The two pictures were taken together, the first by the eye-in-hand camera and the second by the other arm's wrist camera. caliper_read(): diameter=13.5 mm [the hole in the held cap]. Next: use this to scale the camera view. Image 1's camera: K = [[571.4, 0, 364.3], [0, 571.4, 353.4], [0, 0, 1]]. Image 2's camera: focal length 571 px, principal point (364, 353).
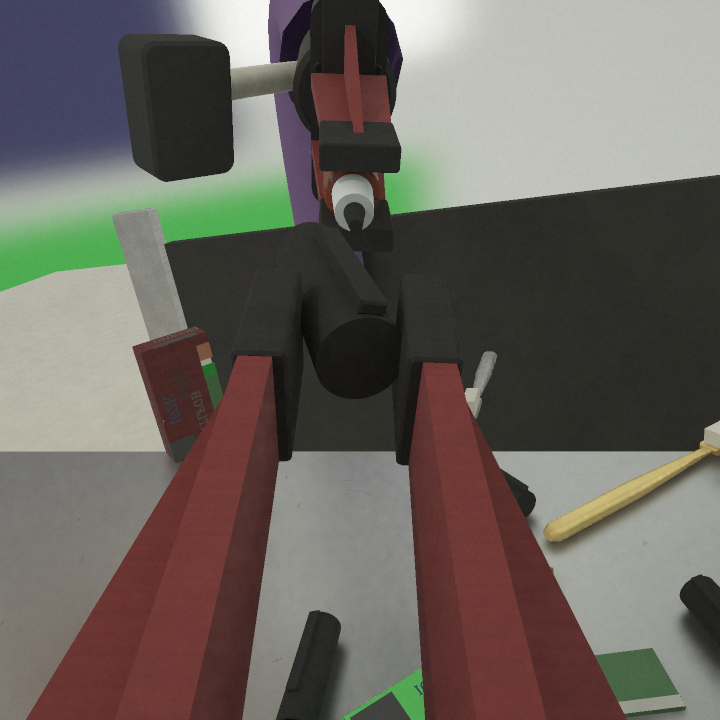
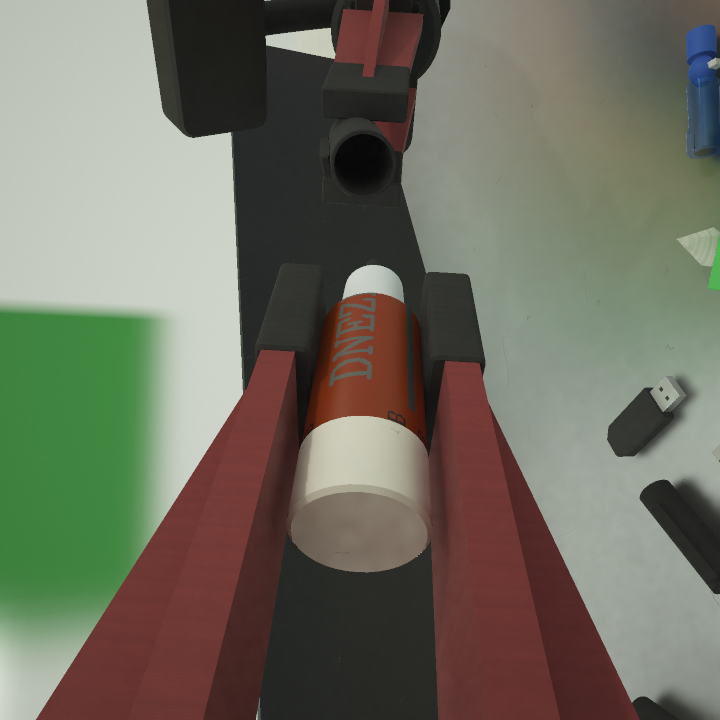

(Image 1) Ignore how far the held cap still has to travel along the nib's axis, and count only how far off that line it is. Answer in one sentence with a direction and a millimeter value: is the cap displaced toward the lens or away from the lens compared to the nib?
It is displaced 4.6 mm toward the lens.

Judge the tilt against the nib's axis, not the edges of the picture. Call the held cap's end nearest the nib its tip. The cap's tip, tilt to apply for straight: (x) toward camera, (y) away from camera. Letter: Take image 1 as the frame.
x

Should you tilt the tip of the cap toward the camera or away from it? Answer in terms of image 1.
toward

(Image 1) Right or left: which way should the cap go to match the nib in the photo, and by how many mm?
Right, 11.7 mm

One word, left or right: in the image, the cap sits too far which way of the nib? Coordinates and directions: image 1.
left

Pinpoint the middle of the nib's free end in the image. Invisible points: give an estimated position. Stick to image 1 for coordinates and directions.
(355, 226)

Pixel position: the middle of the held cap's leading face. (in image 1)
(309, 253)

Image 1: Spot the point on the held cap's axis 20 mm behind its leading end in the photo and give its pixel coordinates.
(327, 290)

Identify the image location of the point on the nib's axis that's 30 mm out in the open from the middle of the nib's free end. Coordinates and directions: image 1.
(361, 281)

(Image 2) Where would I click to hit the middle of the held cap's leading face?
(363, 165)

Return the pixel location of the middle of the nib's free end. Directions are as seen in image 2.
(375, 266)

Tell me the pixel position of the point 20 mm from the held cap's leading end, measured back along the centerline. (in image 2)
(359, 152)

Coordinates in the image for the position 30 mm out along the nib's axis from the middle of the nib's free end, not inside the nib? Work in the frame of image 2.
(379, 205)

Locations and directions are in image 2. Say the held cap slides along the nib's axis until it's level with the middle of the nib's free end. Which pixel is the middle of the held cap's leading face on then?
(357, 211)

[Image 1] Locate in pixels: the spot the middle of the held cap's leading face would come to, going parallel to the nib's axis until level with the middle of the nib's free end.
(311, 211)

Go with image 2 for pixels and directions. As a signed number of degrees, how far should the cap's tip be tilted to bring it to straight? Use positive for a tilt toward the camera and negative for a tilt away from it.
-11.8°
